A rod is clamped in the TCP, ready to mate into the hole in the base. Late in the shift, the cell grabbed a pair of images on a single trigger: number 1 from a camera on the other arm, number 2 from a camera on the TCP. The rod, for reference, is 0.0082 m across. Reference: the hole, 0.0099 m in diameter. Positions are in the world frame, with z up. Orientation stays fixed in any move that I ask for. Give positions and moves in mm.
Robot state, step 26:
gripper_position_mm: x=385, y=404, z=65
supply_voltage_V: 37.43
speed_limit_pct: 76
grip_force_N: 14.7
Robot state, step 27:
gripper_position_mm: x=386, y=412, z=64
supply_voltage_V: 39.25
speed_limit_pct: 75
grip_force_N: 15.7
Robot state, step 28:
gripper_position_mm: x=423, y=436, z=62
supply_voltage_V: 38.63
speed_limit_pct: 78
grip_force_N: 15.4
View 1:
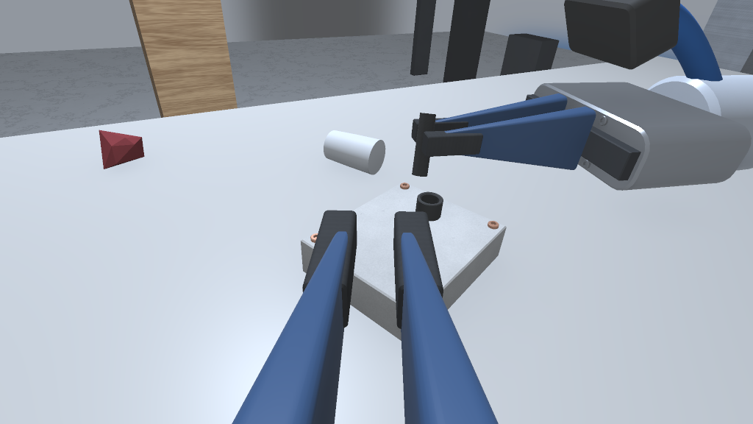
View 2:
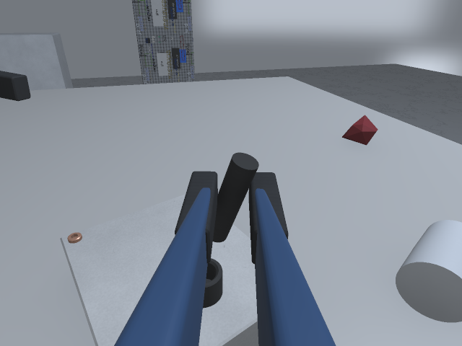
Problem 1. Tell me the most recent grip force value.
15.4 N
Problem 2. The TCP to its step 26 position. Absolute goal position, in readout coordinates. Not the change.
x=385, y=404, z=65
